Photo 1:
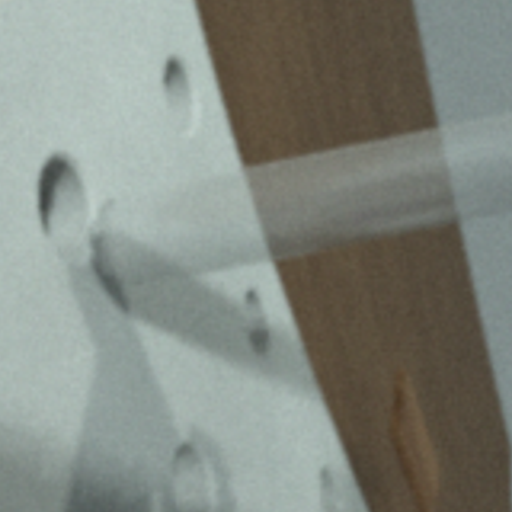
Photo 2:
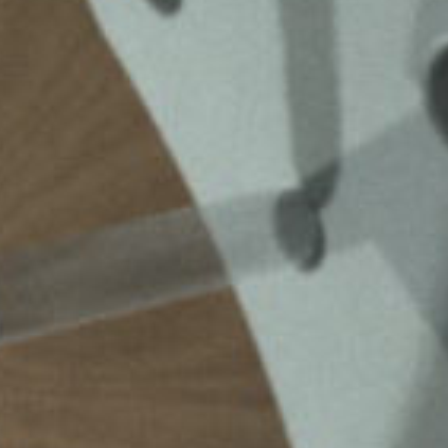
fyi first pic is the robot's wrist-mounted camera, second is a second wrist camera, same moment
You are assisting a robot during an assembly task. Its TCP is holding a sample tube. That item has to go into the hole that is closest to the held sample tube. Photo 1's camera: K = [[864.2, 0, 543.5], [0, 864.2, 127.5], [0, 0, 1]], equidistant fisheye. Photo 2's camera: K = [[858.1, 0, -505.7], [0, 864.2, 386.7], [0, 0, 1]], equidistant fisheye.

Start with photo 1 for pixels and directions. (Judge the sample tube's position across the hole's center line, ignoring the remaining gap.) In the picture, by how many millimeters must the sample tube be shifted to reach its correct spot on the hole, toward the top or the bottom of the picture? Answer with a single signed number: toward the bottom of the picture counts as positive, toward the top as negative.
-3.8 mm
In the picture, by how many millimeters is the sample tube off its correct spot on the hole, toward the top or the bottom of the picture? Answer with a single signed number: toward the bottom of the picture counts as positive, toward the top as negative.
+3.8 mm
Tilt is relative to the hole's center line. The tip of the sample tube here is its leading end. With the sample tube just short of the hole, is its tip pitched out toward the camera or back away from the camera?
Out toward the camera
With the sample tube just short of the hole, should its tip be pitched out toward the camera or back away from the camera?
Back away from the camera
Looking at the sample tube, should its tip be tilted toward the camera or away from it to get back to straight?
away
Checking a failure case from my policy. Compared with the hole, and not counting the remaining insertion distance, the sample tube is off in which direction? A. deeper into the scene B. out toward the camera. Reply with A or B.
A
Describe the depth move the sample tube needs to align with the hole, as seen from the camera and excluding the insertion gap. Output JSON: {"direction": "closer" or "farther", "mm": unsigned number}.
{"direction": "closer", "mm": 1.3}
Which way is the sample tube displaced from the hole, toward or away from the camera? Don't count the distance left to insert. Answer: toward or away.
away
